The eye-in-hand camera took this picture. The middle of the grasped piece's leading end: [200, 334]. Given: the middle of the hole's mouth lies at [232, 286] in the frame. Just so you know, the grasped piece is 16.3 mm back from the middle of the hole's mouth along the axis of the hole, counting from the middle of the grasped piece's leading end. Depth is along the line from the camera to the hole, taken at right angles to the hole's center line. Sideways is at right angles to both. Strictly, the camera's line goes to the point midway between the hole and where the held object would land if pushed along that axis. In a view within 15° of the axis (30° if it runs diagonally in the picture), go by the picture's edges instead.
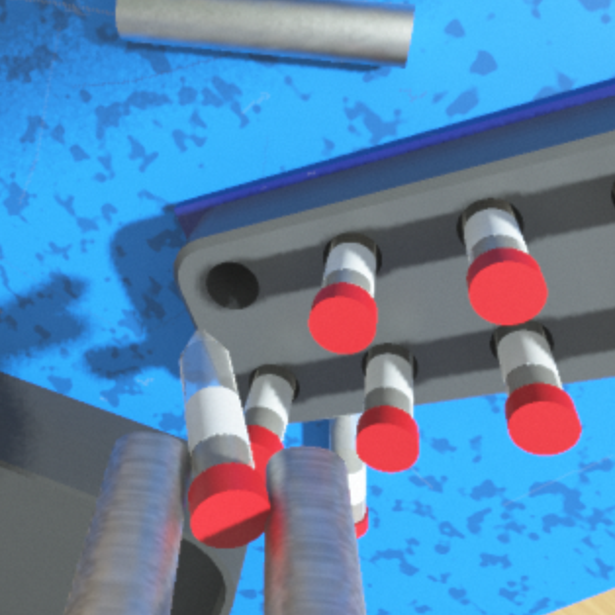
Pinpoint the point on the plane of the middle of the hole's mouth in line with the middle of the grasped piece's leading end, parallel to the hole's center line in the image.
[219, 294]
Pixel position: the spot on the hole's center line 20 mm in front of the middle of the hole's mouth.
[209, 335]
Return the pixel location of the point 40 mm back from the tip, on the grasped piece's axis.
[226, 487]
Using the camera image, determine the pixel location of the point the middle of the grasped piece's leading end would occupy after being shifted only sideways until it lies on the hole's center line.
[214, 325]
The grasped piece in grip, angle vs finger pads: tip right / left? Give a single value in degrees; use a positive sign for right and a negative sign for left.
-11
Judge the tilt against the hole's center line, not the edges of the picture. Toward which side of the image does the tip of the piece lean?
Left
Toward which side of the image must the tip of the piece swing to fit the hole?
Right
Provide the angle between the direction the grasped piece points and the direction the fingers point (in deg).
11°
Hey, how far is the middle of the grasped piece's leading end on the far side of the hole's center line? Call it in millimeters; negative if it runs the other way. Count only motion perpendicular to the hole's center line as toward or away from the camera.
3.5
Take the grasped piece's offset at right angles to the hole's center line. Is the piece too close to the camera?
No.
